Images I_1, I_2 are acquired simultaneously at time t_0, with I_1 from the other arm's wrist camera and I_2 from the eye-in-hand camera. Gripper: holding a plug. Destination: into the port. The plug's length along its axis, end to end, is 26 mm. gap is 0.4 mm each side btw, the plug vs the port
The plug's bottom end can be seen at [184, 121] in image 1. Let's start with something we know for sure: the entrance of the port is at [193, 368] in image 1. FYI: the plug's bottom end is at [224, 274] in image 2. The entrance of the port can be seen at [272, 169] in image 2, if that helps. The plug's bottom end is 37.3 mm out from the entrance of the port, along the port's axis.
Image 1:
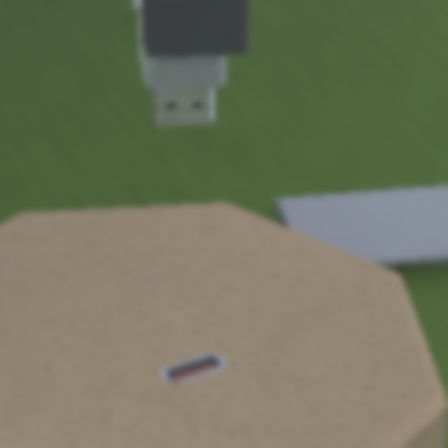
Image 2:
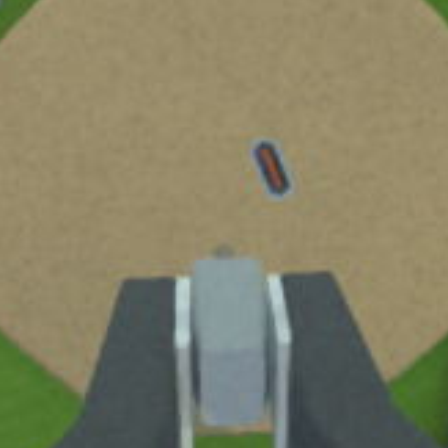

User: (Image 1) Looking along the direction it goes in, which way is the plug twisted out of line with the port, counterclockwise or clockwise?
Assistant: It's twisted 21° clockwise out of line.

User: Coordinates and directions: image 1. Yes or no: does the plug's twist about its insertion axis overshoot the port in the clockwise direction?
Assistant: Yes

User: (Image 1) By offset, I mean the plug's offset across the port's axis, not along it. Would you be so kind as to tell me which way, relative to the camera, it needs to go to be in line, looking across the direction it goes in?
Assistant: Toward the camera

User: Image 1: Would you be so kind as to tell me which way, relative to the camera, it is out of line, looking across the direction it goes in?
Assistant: Away from the camera

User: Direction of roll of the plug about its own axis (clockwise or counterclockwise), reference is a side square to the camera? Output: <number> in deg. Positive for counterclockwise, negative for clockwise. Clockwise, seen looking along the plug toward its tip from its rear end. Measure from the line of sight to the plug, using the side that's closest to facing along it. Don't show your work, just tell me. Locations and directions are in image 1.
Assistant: 7
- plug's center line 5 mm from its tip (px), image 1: [183, 90]
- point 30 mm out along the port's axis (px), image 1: [191, 196]
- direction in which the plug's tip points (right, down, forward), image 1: [-0.10, 0.82, 0.56]
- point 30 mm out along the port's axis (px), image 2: [289, 248]
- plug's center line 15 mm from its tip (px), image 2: [229, 335]
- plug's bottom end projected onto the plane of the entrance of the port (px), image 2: [217, 170]
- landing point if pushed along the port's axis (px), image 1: [186, 336]
